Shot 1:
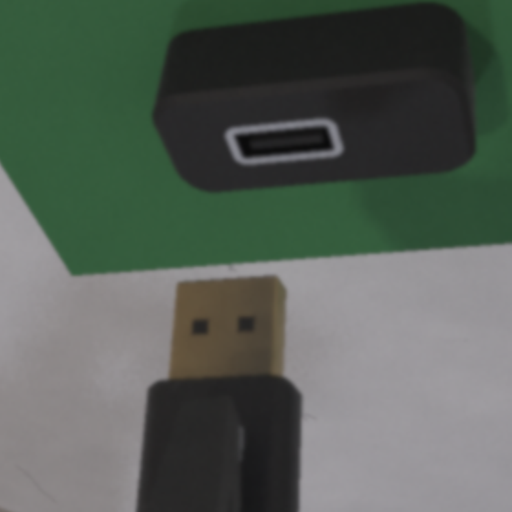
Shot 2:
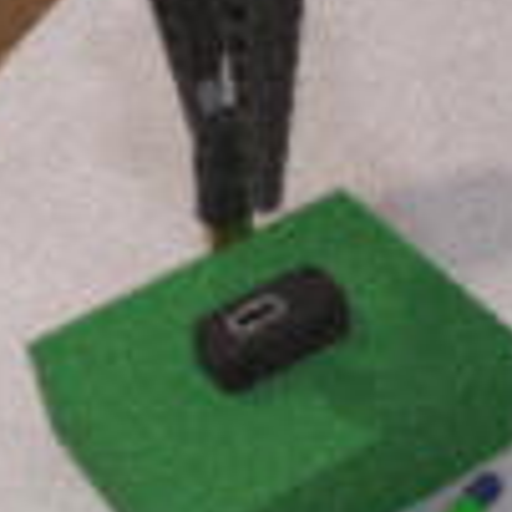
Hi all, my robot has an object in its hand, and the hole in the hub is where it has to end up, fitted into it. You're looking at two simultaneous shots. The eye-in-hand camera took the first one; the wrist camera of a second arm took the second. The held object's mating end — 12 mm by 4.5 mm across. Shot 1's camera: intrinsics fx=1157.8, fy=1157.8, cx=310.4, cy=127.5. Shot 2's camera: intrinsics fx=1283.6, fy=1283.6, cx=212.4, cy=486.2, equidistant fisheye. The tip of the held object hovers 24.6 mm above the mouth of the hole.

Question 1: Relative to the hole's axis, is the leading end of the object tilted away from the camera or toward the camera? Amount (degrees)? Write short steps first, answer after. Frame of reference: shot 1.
Leading end at (232, 284)
10 mm back along its center line: (226, 369)
If it were straight, that would be at (221, 361)
The difference has a component of 9.8 px away from the camera
At about 4.68 px/mm, that's 9.8 / 4.68 = 2.1 mm
Its tail end leans asin(2.1 / 10) = 12° that way, so its leading end points toward the camera
Answer: 12 deg toward
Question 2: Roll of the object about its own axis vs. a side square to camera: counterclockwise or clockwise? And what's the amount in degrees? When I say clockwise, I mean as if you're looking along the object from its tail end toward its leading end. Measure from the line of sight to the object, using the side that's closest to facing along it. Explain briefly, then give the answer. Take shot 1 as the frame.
Across its leading end, its midline runs from (182, 288) to (282, 281)
Square to the camera, that would run from (179, 281) to (284, 287)
So it's rolled about 18° counterclockwise
Answer: 18 deg counterclockwise
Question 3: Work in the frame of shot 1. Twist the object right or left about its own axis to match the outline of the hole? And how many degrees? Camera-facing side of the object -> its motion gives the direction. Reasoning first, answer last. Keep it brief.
Across its leading end, its midline runs from (182, 288) to (282, 281)
Matched to the hole, that would run from (182, 288) to (282, 281)
So it's rolled about 0°
Answer: 0 deg
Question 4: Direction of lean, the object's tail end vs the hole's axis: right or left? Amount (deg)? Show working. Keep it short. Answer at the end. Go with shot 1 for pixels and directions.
Leading end at (232, 284)
10 mm back along its center line: (226, 369)
If it were straight, that would be at (221, 361)
The difference has a component of 6.5 px right
At about 9.16 px/mm, that's 6.5 / 9.16 = 0.7 mm
Its tail end leans asin(0.7 / 10) = 4° that way, so its leading end points left
Answer: 4 deg right
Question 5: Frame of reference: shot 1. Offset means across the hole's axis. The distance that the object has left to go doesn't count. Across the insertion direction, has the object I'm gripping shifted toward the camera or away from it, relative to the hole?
It has shifted toward the camera.
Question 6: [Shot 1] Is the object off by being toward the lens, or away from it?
Toward the lens, 2.4 mm.
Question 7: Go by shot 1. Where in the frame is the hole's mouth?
(284, 141)
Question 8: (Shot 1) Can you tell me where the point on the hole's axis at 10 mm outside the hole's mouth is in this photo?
(277, 202)
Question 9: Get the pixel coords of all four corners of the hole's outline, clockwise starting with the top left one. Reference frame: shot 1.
(232, 133), (327, 124), (335, 150), (242, 159)
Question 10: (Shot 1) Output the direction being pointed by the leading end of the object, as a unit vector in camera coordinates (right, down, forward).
[0.03, -0.87, 0.49]
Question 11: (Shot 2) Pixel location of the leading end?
(228, 240)
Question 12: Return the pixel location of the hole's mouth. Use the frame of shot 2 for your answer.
(256, 314)
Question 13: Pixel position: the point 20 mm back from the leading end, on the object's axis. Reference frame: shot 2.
(229, 186)
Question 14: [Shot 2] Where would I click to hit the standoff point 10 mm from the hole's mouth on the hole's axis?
(252, 286)
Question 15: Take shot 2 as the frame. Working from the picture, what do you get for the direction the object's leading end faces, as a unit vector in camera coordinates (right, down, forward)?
[0.00, 0.47, 0.88]
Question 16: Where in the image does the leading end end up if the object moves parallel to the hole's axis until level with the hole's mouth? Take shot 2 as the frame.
(238, 312)
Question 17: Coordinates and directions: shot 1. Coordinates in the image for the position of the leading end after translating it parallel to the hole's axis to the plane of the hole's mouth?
(254, 125)
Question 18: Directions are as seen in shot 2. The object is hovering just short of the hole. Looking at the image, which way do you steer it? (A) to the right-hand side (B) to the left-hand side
A
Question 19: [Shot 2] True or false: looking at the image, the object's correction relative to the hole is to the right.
True
